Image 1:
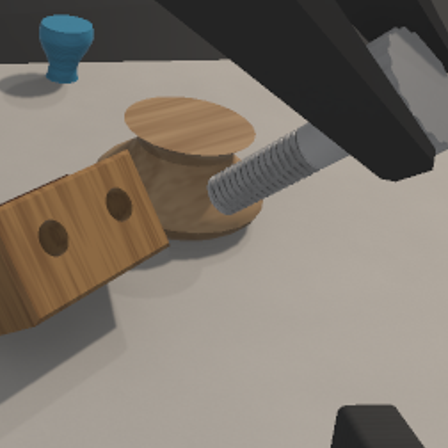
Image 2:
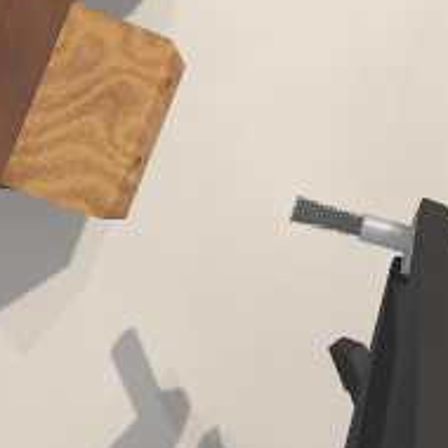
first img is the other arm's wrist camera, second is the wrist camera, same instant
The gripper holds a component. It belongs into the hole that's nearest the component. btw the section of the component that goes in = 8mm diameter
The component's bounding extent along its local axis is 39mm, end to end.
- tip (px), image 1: (221, 196)
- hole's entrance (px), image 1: (53, 238)
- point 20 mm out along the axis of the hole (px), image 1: (114, 214)
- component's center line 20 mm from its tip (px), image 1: (314, 146)
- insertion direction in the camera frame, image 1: [-0.59, 0.18, 0.79]
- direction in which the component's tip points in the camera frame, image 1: [-0.60, 0.31, 0.74]
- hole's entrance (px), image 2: (134, 170)
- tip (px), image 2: (293, 208)
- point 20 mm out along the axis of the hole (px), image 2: (209, 198)
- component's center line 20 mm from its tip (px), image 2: (363, 227)
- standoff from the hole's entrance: 41.5 mm
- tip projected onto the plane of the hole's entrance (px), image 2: (145, 153)
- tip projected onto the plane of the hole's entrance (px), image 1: (78, 247)
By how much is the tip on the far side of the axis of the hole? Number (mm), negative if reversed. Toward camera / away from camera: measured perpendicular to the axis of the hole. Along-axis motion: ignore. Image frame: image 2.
4.6
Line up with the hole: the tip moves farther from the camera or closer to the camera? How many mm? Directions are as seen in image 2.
4.6 mm closer
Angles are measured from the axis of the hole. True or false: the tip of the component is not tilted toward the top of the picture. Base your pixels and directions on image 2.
True
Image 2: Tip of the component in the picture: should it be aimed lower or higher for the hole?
higher
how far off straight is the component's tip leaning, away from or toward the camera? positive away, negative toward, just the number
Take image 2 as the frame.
+6°
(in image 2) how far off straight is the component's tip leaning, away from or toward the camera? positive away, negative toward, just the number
+6°
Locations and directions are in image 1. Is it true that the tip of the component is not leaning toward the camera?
No
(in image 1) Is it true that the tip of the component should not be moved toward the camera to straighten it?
Yes
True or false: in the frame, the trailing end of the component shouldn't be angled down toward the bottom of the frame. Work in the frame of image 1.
False
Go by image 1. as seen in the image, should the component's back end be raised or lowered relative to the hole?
it should be lowered.
